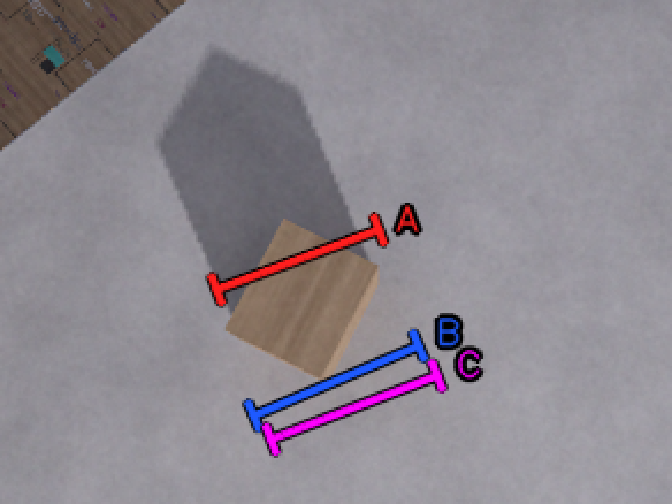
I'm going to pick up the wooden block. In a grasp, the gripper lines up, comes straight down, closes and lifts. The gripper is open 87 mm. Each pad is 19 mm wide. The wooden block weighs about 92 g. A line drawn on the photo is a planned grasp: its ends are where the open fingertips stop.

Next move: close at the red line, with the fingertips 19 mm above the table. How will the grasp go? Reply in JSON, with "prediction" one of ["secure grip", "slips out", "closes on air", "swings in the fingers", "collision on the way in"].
{"prediction": "slips out"}
